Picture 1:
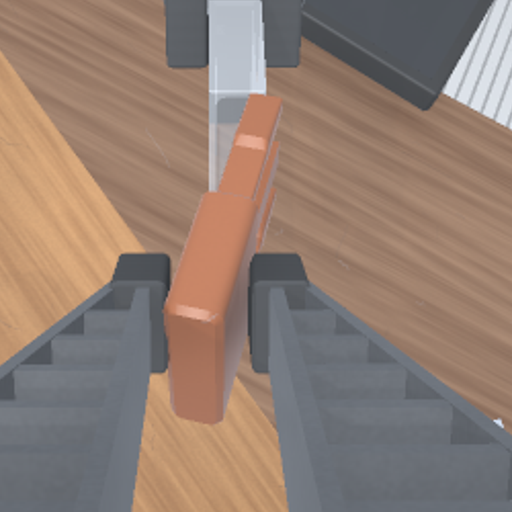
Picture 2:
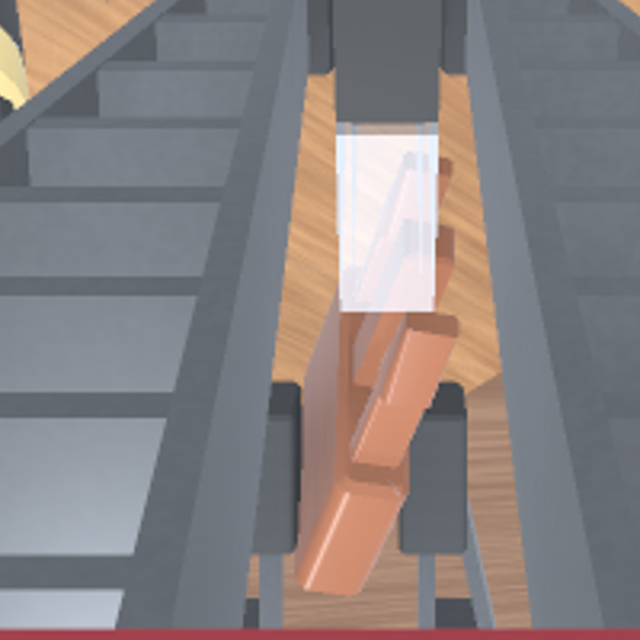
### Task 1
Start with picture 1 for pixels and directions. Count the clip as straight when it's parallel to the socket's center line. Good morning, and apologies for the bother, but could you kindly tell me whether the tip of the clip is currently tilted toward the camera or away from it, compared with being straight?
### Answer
Toward
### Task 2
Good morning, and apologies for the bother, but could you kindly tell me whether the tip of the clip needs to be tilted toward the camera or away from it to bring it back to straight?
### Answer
Away
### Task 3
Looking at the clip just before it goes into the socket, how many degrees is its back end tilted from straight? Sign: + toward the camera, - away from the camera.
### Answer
-2°
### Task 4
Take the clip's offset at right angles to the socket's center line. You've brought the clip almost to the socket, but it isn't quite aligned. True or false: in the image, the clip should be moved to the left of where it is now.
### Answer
True
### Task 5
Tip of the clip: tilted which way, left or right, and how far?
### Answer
15° to the right
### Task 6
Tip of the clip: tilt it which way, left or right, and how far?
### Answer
15° to the left
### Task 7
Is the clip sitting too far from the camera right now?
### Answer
No
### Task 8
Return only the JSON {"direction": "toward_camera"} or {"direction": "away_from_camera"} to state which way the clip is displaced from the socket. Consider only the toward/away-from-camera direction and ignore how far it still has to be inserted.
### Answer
{"direction": "toward_camera"}
